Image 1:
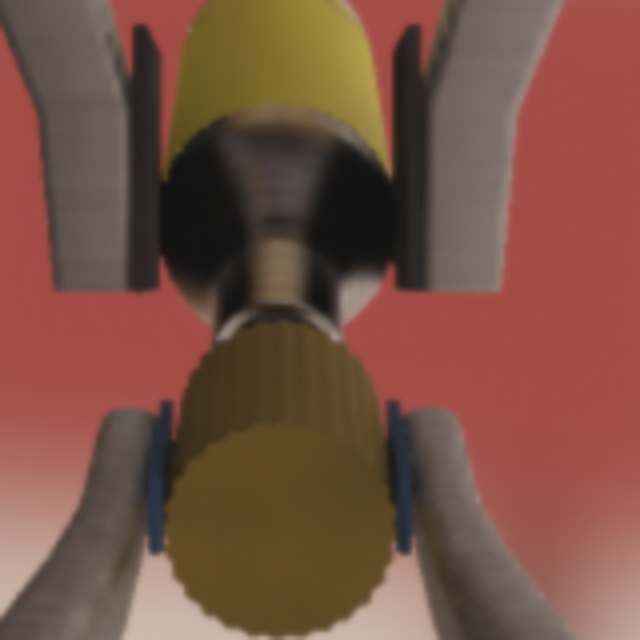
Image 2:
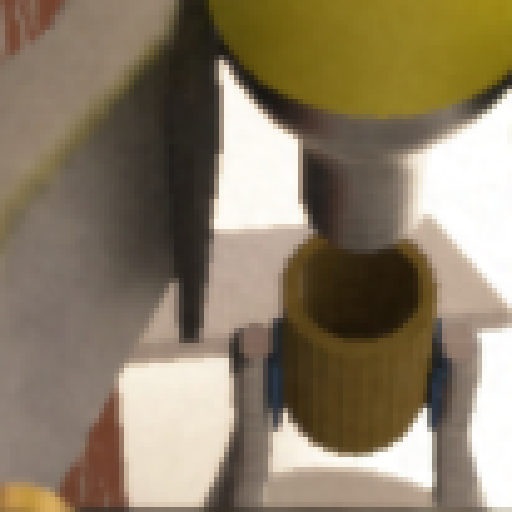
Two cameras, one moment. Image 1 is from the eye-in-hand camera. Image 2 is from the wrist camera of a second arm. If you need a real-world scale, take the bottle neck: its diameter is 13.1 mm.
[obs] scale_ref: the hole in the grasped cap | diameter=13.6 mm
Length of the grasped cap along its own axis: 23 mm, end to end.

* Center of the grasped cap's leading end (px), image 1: (280, 416)
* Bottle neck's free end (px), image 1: (277, 362)
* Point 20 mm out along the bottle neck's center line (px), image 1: (278, 471)
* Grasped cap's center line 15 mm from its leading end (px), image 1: (280, 487)
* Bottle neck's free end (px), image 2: (362, 193)
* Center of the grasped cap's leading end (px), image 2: (359, 286)
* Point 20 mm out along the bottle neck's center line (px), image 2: (356, 279)
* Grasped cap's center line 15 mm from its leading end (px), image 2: (355, 356)
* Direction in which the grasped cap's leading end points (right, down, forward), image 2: [0.01, -0.71, -0.70]
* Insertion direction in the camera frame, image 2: [0.01, -0.61, -0.79]
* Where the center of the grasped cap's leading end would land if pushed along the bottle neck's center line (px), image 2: (364, 218)
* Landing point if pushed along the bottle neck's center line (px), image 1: (279, 335)
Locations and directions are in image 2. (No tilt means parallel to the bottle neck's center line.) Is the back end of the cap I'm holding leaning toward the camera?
Yes.
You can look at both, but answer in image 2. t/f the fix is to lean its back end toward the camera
false
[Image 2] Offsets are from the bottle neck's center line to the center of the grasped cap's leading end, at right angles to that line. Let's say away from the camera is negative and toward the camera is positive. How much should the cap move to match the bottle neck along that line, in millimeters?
-2.9 mm
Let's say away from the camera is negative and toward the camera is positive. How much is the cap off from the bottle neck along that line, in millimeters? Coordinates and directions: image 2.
+2.9 mm
